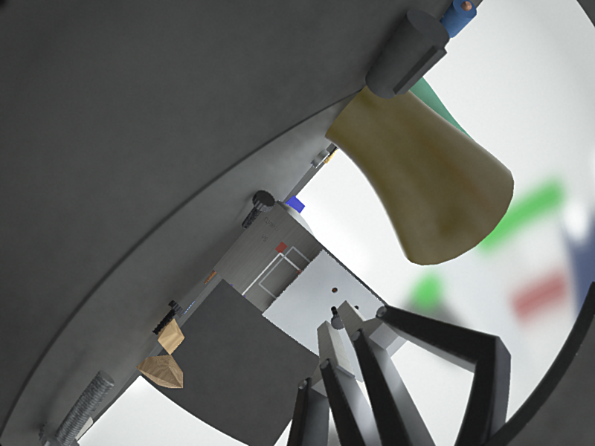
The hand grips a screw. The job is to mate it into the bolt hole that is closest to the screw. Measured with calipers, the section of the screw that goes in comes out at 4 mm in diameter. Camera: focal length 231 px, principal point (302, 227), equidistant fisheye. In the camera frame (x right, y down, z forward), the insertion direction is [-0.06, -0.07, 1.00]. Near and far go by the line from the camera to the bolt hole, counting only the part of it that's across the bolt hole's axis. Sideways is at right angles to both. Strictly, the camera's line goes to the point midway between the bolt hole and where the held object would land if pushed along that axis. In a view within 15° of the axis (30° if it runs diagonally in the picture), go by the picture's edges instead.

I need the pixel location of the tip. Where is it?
(333, 308)

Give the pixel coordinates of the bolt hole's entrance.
(334, 290)

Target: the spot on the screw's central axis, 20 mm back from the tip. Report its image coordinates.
(338, 322)

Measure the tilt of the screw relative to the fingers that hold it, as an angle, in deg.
6°

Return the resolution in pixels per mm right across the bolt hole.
1.3

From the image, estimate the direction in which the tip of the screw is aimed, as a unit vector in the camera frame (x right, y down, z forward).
[-0.05, -0.12, 0.99]

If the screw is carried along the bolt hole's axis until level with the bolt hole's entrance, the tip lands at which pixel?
(327, 295)

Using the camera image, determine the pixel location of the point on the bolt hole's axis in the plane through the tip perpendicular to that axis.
(342, 302)

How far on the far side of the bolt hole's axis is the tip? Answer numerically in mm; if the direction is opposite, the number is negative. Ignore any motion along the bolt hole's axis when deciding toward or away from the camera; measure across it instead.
1

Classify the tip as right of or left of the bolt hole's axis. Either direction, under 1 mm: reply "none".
Left

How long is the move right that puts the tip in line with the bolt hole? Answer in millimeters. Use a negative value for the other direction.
7

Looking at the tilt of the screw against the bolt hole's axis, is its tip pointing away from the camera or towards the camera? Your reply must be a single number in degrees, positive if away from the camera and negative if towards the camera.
-2
